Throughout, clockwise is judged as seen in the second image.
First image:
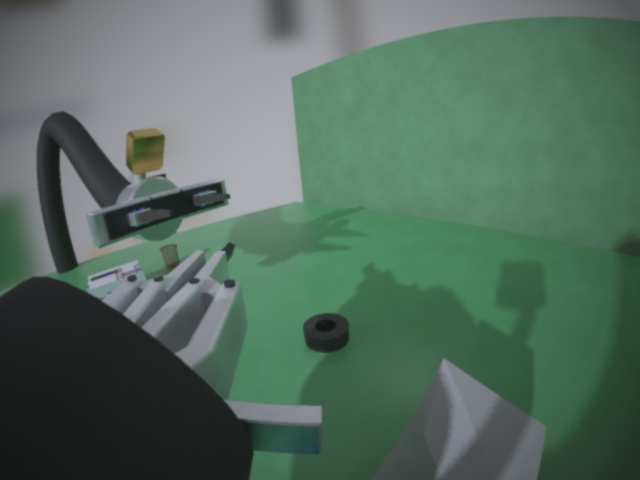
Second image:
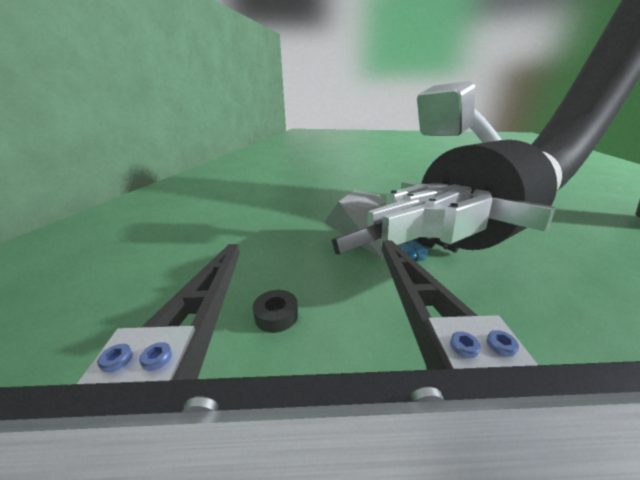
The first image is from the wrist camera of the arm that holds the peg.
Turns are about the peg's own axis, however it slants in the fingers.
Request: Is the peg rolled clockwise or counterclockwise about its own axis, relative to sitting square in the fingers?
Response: counterclockwise
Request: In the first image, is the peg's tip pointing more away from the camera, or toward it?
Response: away
